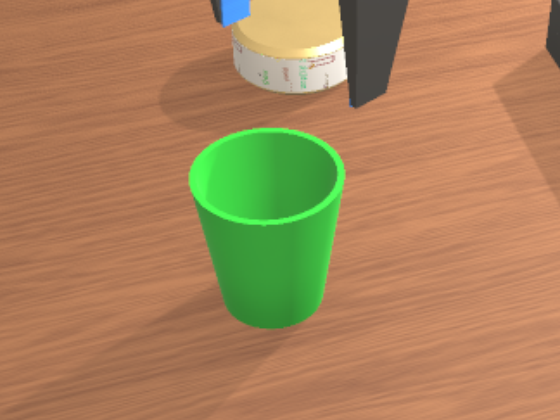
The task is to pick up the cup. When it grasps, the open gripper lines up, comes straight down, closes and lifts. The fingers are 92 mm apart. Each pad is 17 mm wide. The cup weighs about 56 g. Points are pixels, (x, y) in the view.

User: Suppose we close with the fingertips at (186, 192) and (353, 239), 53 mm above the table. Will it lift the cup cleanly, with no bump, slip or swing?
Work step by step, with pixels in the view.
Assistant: Way in: clear.
The fingers overlap it by 26 mm from their tips.
Width at the pads: 74 mm
Once gripped, the pads press on it about 10° from head-on.
Weight: about 56 g
Center of mass: (270, 239), 0 mm horizontally from the middle of where it's gripped
The pads can hold that.
Answer: Yes
